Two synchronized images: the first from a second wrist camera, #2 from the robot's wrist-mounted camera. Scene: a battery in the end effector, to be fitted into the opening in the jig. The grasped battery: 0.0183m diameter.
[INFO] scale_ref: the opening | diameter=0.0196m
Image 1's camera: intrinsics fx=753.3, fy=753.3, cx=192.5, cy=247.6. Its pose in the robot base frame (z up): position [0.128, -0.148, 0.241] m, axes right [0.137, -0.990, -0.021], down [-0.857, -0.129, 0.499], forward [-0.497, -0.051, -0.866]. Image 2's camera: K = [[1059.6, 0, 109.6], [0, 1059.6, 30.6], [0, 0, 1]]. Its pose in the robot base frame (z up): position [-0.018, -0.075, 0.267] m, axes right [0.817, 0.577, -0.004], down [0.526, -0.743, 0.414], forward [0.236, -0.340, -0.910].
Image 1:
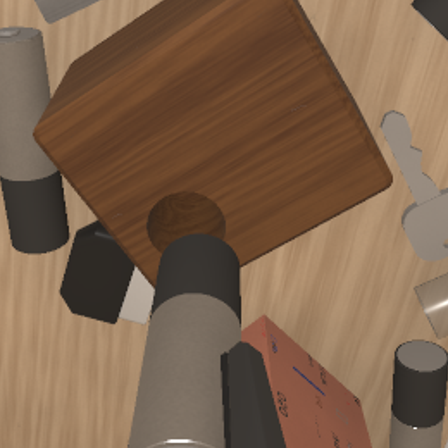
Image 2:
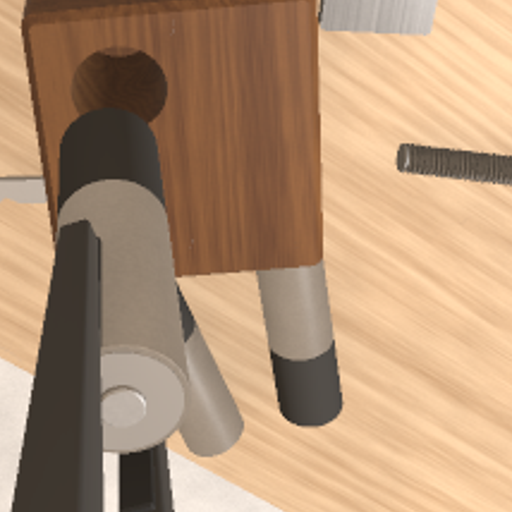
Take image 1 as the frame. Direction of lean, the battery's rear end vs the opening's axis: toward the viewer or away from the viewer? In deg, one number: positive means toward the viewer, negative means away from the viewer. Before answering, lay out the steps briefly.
Leading end at (199, 268)
50 mm back along its center line: (188, 419)
If it were straight, that would be at (195, 424)
The difference has a component of 4.9 px toward the viewer
At about 4.49 px/mm, that's 4.9 / 4.49 = 1.1 mm
Its rear end leans asin(1.1 / 50) = 1° that way, so its leading end points away from the viewer
So: +1
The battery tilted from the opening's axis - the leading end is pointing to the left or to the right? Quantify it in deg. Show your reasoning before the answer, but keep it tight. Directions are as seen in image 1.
Leading end at (199, 268)
50 mm back along its center line: (188, 419)
If it were straight, that would be at (195, 424)
The difference has a component of 7.6 px to the left
At about 5.98 px/mm, that's 7.6 / 5.98 = 1.3 mm
Its rear end leans asin(1.3 / 50) = 1° that way, so its leading end points to the right
So: right, 1°
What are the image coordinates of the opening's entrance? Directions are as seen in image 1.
(186, 227)
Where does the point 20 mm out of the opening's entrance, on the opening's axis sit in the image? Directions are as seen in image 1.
(183, 270)
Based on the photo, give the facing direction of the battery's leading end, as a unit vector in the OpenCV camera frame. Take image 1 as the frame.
[0.05, -0.48, 0.88]
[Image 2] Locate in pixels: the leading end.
(108, 150)
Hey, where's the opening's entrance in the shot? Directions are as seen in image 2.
(119, 90)
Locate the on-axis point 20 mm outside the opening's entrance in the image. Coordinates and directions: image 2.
(119, 140)
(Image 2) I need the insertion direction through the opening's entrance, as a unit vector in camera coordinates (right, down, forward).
[0.00, -0.41, 0.91]
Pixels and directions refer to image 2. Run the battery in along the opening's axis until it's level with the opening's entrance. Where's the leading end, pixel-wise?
(109, 102)
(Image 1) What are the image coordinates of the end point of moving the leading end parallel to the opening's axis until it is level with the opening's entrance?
(200, 229)
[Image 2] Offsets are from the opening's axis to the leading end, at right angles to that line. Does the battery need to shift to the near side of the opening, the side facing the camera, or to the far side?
near
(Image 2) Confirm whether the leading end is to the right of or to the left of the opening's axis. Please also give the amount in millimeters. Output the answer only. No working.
left, 2.1 mm
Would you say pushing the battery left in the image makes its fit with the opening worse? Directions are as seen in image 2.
Yes
